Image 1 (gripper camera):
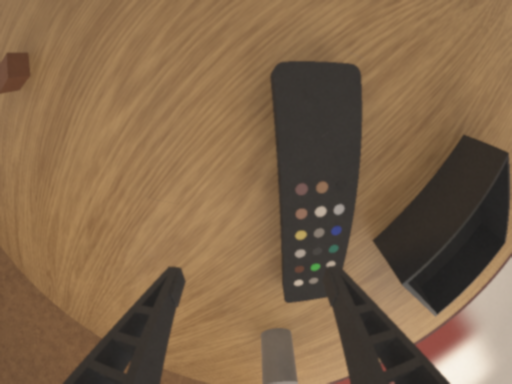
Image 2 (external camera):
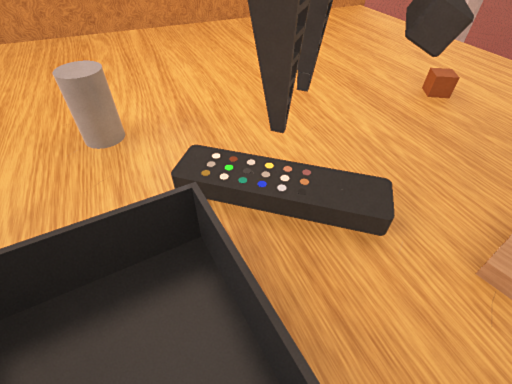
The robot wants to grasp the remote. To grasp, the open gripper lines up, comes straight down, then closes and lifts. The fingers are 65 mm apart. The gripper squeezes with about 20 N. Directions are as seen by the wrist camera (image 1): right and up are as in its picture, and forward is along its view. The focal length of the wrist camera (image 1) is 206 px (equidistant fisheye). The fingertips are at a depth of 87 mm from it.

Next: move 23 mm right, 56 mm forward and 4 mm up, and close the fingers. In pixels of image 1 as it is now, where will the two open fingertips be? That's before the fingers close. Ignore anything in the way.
(241, 241) and (330, 238)

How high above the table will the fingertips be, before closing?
7 mm

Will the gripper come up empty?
Yes
